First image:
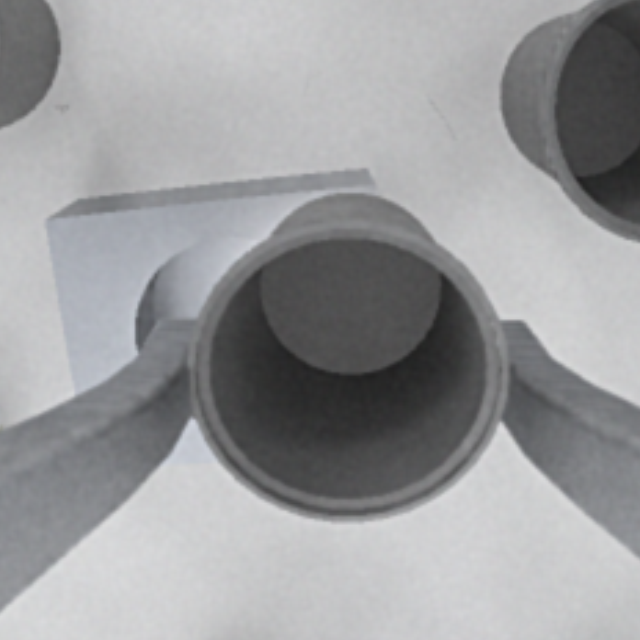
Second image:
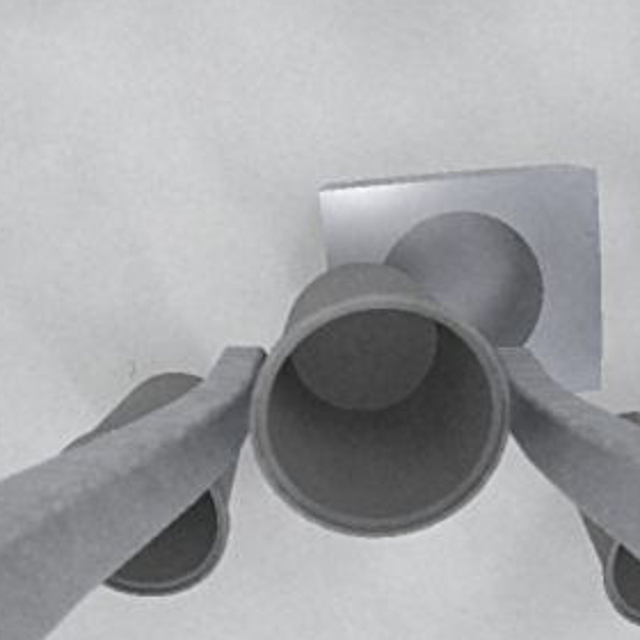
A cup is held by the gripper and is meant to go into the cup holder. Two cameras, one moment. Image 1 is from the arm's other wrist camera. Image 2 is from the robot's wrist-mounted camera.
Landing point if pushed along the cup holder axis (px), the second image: (363, 338)
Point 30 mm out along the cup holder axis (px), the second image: (486, 335)
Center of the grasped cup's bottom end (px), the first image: (350, 287)
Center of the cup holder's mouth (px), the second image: (461, 296)
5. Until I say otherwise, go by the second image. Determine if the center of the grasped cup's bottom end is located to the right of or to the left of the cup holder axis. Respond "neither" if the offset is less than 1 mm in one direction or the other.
Left
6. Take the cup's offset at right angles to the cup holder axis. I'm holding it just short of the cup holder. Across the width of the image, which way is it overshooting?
To the left.
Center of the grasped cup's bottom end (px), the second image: (363, 339)
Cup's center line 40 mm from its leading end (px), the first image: (348, 364)
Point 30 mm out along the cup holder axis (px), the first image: (216, 398)
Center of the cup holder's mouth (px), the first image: (233, 336)
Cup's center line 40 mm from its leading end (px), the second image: (378, 409)
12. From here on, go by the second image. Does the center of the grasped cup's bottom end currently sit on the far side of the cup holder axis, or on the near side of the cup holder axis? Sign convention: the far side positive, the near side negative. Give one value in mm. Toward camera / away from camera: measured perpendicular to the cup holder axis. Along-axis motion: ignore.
2.4
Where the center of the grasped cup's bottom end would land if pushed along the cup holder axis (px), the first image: (350, 285)
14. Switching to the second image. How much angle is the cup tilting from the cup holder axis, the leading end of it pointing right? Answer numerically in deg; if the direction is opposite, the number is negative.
-3
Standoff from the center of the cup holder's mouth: 1.0 mm
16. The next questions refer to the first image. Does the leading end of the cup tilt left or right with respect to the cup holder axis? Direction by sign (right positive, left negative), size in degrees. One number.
3
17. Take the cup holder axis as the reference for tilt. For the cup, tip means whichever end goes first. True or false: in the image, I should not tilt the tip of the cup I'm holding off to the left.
False
